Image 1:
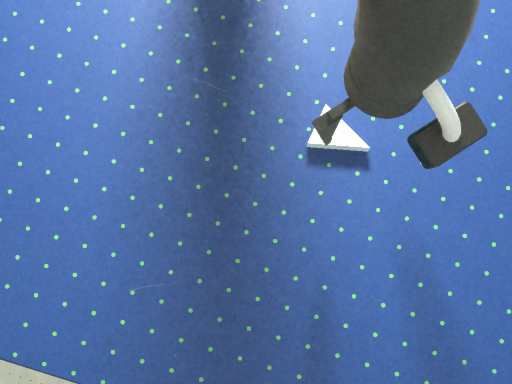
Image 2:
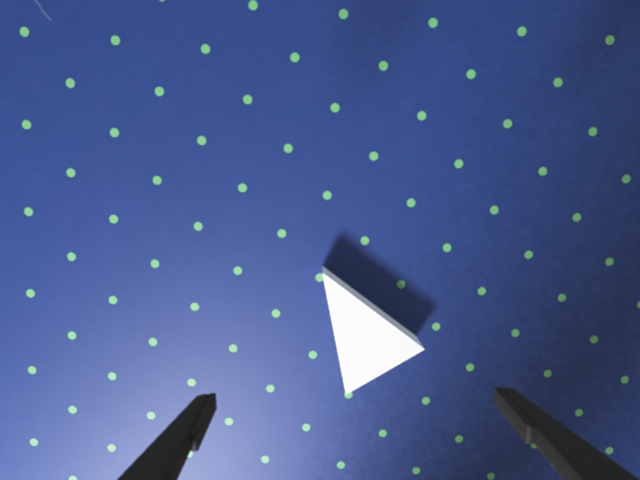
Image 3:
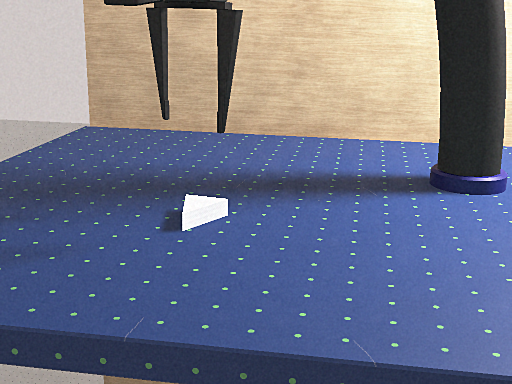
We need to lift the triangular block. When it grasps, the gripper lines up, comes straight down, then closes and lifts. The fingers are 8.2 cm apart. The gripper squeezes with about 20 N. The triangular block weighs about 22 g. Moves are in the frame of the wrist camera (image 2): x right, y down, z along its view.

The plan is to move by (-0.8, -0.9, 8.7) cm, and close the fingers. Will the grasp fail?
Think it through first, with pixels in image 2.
Open fingertips: (245, 314) and (403, 311)
Their height above the table: 1.1 cm
Way in: clear.
The fingers overlap it by 0.6 cm from their tips.
Width at the pads: 2.4 cm
Once gripped, the pads press on it about 20° from head-on.
Weight: about 22 g
Center of mass: (362, 333), 1.3 cm horizontally from the middle of where it's gripped
The pads can hold that.
Answer: No.

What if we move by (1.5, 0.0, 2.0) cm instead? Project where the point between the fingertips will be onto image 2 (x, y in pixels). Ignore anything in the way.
(392, 373)

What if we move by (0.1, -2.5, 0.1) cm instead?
(357, 313)
